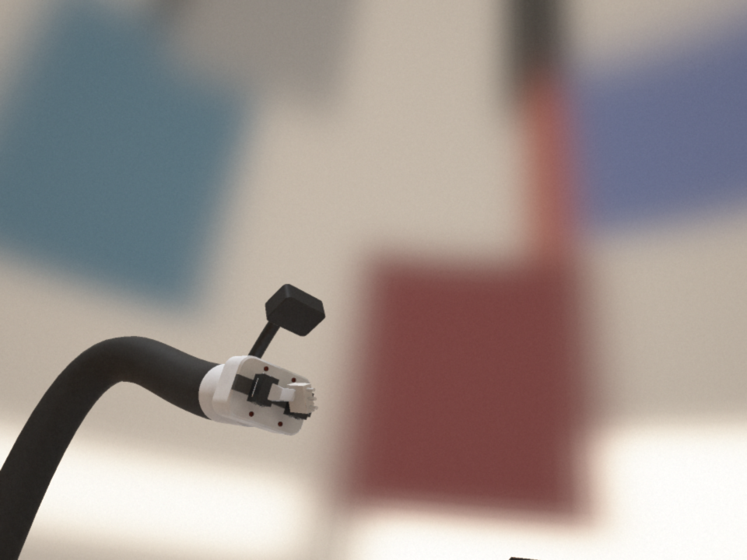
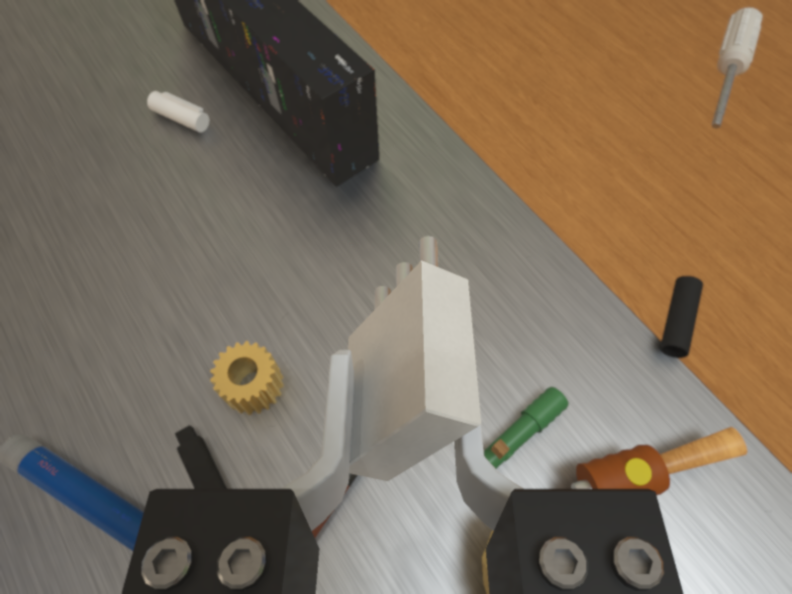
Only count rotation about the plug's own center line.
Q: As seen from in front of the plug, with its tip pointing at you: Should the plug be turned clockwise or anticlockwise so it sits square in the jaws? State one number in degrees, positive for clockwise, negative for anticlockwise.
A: 31.2
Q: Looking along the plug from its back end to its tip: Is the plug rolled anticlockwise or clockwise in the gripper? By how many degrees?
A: clockwise, 31.2 deg
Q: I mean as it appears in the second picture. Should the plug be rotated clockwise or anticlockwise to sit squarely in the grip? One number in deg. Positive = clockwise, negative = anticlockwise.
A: -31.2
